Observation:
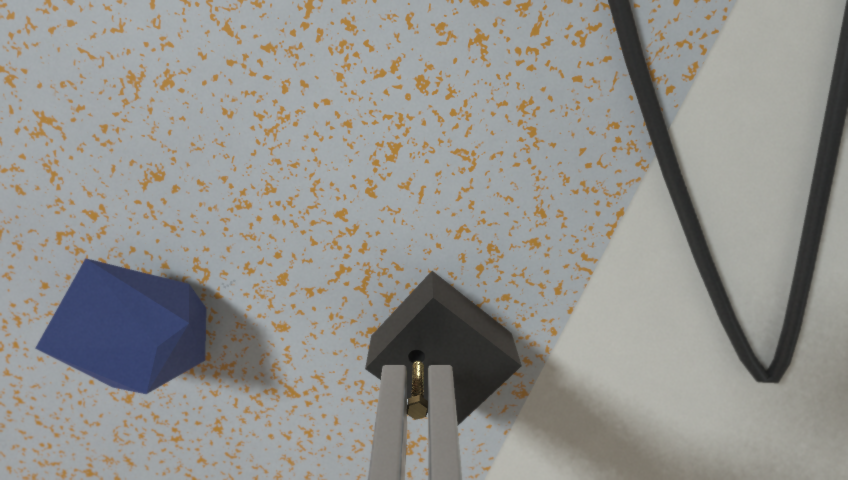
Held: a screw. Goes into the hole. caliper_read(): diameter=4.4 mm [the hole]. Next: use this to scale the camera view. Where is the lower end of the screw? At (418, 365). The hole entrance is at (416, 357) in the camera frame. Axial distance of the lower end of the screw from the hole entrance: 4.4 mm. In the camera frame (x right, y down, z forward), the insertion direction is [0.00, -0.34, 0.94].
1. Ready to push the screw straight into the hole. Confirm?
Yes. It's lined up and straight, so push it straight in.
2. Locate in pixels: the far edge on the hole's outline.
(416, 364)
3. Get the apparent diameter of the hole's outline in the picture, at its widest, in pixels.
16 px
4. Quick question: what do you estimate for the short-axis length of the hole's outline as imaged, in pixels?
14 px
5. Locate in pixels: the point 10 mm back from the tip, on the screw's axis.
(417, 389)
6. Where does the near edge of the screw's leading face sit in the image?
(418, 360)
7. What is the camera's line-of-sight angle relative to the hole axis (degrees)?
33 deg
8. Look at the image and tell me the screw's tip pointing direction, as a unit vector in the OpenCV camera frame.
[0.00, -0.34, 0.94]
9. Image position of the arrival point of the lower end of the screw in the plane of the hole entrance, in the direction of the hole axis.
(418, 356)
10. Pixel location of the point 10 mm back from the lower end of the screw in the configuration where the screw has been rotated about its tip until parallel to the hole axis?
(417, 389)
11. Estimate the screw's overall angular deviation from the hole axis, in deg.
0 deg
